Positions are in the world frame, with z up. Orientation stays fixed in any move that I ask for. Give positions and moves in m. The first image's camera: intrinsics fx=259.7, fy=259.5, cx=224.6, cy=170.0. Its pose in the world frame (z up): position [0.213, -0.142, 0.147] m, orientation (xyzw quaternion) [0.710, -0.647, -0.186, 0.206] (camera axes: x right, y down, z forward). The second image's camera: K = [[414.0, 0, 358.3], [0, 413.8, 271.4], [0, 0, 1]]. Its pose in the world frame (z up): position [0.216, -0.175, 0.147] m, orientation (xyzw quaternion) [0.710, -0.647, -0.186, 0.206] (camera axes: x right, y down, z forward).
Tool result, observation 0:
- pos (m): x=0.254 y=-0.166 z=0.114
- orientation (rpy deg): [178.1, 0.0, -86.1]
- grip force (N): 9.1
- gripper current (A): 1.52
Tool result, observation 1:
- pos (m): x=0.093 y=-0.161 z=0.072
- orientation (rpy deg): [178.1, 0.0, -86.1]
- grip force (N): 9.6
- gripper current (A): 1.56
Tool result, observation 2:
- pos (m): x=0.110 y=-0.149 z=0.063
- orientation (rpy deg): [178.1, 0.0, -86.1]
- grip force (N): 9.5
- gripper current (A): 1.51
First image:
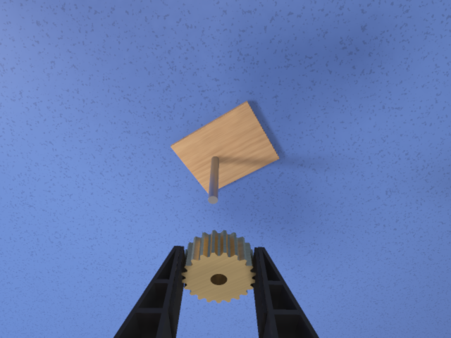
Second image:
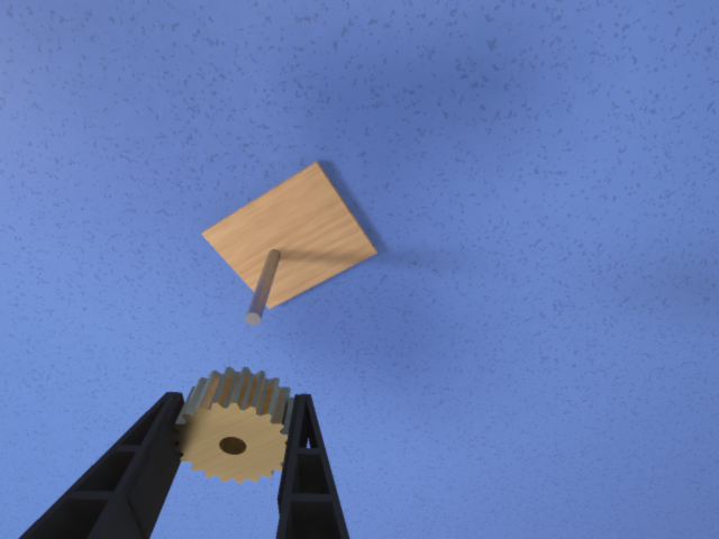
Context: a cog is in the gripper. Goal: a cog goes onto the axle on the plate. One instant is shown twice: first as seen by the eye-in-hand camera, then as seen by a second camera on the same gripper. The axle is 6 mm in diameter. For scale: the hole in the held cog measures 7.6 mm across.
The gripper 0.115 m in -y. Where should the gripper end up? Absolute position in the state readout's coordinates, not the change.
x=0.110 y=-0.264 z=0.063
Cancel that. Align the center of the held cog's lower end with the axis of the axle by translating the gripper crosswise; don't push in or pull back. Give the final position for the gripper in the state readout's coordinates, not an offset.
x=0.116 y=-0.144 z=0.063
